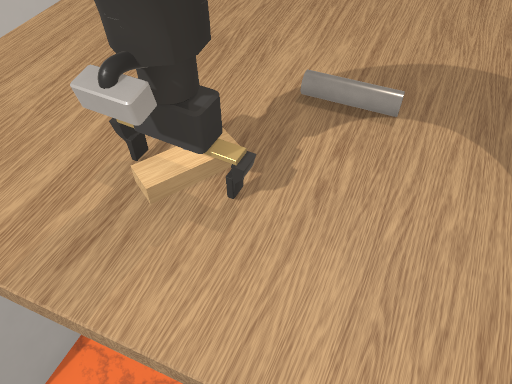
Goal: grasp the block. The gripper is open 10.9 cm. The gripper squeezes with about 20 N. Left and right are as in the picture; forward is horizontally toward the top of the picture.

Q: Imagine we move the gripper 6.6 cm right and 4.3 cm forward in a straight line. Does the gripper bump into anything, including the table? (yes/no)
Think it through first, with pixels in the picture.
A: Path of the gripper's tip: (186, 172) to (250, 143)
Height above the table: 0.7 cm to 0.7 cm
Nothing is in the way.
Answer: no
